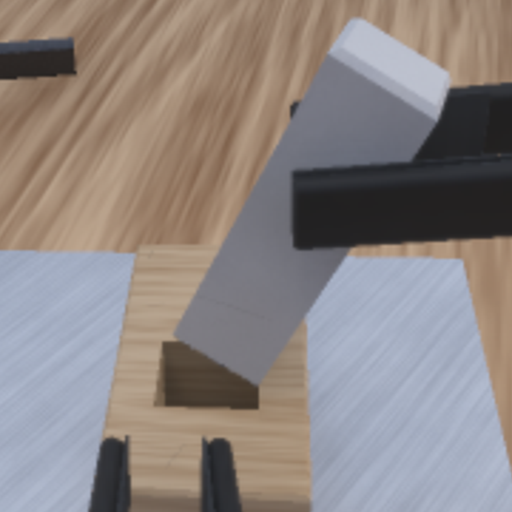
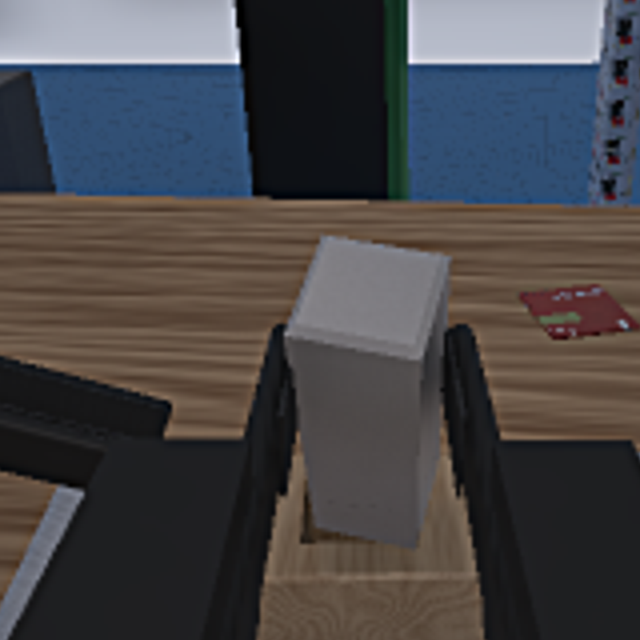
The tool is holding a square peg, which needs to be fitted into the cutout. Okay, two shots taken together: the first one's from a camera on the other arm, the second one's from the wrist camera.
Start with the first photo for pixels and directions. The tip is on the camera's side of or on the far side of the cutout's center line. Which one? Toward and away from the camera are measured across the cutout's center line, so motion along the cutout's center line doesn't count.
Far side

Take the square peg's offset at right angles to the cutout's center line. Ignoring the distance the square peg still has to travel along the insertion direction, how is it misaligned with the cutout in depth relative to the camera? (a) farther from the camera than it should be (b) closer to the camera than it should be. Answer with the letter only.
a

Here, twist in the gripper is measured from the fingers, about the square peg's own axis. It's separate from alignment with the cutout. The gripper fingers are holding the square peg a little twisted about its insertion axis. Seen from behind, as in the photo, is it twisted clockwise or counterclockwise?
Clockwise

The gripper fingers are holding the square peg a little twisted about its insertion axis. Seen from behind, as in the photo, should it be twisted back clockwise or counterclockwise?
Counterclockwise

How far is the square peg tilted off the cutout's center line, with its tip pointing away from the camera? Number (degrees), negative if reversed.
1

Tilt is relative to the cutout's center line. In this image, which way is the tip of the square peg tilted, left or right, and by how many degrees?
Left, 25 degrees

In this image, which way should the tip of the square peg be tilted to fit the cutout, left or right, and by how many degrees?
Right, 25 degrees

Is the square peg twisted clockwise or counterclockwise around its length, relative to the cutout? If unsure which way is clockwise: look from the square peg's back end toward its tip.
Clockwise

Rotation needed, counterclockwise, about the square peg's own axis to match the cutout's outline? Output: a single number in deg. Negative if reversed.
15
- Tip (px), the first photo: (226, 340)
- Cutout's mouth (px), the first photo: (208, 374)
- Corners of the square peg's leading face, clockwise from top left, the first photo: (202, 299), (271, 340), (251, 383), (177, 339)
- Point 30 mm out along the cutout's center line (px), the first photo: (209, 230)
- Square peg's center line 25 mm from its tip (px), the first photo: (292, 231)
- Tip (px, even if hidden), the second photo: (378, 497)
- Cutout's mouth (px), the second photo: (355, 508)
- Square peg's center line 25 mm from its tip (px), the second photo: (374, 419)
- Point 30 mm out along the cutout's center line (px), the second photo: (348, 363)
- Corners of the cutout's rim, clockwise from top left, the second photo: (306, 479), (406, 477), (409, 541), (299, 543)
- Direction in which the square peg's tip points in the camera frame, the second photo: [0.04, 0.56, 0.82]
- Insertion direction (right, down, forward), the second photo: [0.04, 0.86, 0.51]
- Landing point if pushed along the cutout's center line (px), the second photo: (379, 518)
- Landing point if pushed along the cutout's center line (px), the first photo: (225, 360)

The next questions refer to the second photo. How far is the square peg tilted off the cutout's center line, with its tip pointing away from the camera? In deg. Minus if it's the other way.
25

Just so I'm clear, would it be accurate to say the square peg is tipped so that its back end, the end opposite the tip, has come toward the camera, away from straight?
Yes
